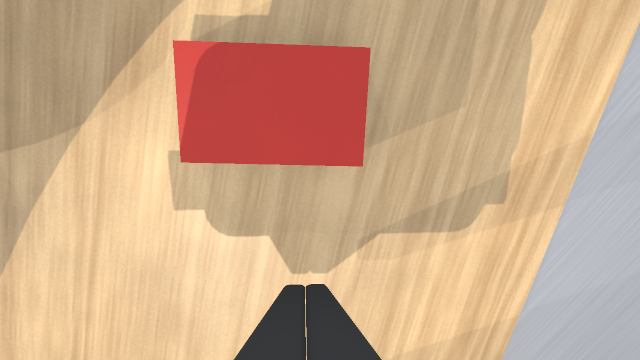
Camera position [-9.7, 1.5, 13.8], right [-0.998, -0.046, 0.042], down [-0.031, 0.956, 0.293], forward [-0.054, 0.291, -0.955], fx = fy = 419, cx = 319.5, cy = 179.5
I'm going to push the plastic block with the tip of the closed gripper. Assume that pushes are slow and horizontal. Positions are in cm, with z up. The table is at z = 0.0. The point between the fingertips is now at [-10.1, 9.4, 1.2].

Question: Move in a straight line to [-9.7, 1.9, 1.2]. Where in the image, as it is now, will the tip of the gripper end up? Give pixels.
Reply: [300, 68]

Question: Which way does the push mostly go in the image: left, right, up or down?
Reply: up

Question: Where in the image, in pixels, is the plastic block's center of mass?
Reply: [274, 103]

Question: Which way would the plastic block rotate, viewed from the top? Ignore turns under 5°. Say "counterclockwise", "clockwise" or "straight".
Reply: counterclockwise

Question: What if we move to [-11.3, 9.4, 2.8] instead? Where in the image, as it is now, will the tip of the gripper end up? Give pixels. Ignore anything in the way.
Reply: [346, 322]

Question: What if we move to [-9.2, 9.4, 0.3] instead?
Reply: [281, 280]
